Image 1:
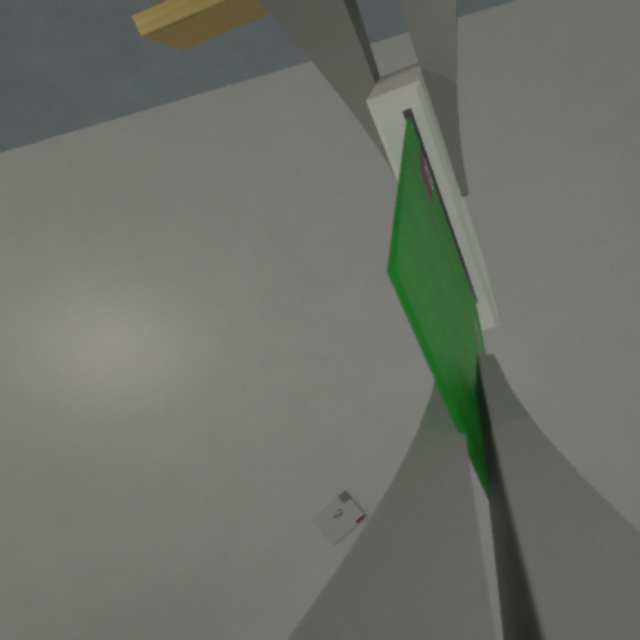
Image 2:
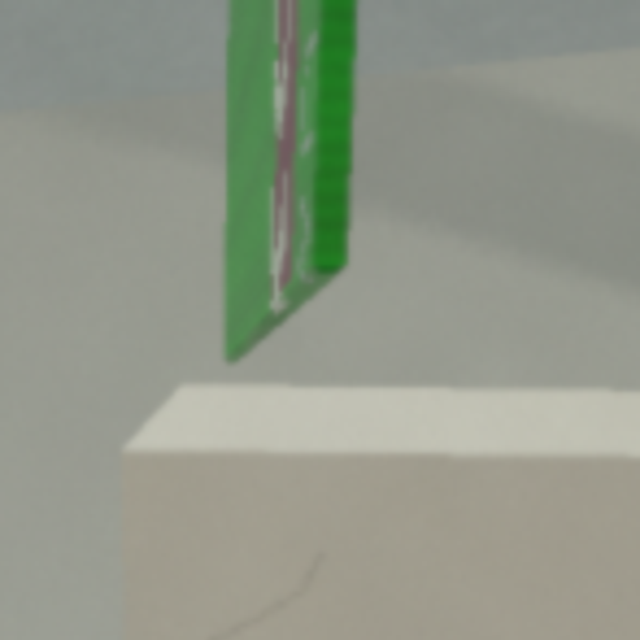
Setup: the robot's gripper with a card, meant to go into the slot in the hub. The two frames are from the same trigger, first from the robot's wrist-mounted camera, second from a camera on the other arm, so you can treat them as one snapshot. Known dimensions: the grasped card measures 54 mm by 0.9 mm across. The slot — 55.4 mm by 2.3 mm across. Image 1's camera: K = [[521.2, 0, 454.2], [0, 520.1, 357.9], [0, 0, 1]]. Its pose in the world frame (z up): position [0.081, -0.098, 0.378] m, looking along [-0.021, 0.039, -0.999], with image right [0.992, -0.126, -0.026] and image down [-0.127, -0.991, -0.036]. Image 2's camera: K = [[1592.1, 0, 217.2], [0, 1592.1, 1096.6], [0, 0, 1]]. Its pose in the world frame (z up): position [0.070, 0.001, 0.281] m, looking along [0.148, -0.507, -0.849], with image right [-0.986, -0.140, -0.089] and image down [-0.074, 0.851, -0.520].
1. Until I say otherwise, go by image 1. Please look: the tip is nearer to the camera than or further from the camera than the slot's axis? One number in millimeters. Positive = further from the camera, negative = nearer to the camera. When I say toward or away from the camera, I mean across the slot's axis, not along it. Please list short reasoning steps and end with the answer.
Image 1: tip at (445, 223), slot at (444, 217)
Image 2: tip at (261, 335), slot at (261, 407)
Let g be the gap along the axis, d the offset away from image 1's camera, and s the offset to the right in image 1
s ≈ 0.2 mm
In image 1 it looks 1.5 mm out along the axis: 0.32 g + 0.95 d = 1.5
In image 2 it looks 2.7 mm out along the axis: 1.0 g - 0.01 d = 2.7
Solving: g = 2.7 mm, d = 0.7 mm
Answer: 0.7
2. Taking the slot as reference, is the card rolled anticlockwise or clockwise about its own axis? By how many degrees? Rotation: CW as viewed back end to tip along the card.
0°
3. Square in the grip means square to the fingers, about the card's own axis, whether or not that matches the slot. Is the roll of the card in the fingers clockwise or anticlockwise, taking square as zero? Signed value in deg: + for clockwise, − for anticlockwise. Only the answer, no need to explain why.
-19
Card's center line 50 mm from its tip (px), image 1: (456, 317)
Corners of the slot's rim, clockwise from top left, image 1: (402, 111), (411, 108), (478, 302), (471, 305)
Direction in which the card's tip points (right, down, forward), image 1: [-0.05, -0.56, 0.83]
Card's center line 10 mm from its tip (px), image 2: (267, 44)
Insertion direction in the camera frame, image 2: [-0.01, 0.92, 0.38]
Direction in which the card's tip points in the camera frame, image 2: [-0.01, 0.92, 0.38]
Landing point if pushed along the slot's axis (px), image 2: (260, 407)
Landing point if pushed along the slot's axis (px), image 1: (445, 219)
